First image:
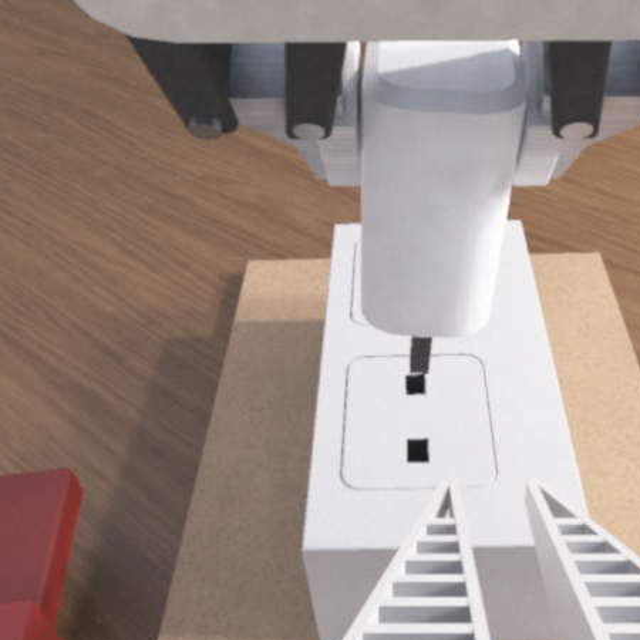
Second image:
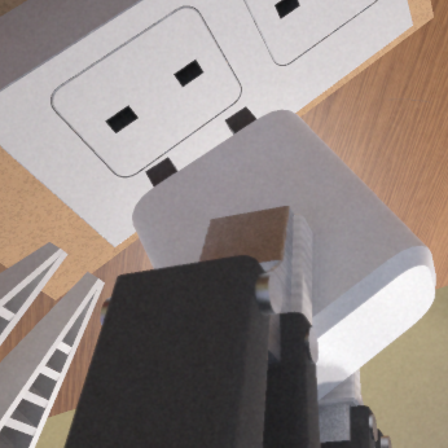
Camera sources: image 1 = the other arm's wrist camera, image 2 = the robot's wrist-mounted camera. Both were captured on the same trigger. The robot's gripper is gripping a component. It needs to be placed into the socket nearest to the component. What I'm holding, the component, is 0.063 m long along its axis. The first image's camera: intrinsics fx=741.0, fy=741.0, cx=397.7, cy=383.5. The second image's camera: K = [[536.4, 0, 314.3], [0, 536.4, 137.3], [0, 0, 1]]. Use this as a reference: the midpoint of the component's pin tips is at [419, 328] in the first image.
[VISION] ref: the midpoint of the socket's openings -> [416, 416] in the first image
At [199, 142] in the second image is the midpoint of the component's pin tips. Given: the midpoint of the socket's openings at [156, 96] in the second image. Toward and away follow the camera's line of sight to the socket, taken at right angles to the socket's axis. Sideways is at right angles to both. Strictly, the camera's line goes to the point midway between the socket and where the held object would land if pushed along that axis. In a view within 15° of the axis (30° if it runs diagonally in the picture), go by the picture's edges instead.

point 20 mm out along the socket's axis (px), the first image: [416, 355]
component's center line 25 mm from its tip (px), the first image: [427, 234]
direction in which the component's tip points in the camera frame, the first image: [-0.04, 0.68, 0.73]
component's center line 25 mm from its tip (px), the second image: [245, 207]
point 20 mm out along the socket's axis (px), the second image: [183, 129]
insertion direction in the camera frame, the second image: [-0.55, -0.48, 0.69]
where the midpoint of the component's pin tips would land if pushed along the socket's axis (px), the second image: [160, 95]
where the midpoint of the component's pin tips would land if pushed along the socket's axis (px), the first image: [419, 412]
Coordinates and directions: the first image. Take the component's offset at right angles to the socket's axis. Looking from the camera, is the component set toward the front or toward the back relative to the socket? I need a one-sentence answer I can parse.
It is set toward the back.
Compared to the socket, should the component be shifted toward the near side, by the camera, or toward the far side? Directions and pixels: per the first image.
Toward the near side, 1.1 mm.
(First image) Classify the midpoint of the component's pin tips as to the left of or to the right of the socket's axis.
right
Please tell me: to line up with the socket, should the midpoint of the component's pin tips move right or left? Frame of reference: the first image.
left
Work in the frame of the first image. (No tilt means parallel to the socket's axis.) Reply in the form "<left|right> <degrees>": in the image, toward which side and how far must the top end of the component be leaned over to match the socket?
left 4
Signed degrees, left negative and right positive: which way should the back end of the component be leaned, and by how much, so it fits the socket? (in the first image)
-4°
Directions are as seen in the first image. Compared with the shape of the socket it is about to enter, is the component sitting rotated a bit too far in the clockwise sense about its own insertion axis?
Yes
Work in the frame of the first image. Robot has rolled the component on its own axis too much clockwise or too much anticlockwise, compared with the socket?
clockwise
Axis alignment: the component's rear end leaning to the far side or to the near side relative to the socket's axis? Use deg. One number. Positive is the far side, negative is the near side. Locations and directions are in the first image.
-3
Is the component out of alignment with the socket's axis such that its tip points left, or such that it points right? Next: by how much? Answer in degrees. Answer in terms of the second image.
3 deg right
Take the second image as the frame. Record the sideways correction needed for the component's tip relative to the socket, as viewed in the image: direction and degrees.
Left, 3°
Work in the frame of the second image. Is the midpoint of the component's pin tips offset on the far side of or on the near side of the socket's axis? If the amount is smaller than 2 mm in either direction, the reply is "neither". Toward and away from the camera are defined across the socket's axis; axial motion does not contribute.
neither
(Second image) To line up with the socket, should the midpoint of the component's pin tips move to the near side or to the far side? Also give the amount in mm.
0.7 mm to the near side
